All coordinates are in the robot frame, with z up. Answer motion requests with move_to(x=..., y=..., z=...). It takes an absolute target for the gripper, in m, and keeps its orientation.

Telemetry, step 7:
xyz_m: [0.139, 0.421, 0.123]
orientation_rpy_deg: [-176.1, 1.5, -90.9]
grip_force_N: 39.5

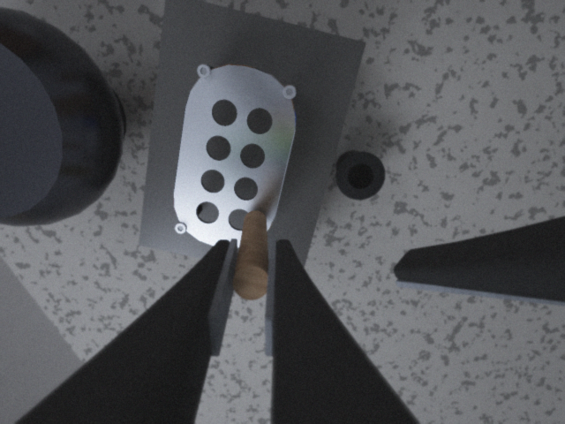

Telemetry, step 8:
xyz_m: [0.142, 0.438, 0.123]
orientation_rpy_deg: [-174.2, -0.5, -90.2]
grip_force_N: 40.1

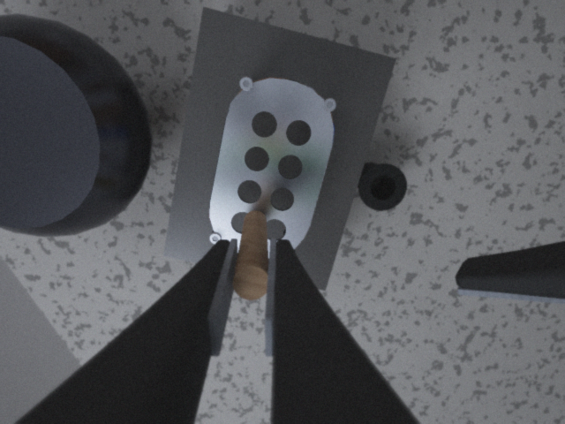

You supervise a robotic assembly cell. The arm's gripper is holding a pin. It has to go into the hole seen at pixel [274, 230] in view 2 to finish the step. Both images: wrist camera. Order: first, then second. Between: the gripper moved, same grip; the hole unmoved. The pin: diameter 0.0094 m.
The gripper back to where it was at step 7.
move_to(x=0.139, y=0.421, z=0.123)

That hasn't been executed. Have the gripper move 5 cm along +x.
move_to(x=0.192, y=0.438, z=0.123)
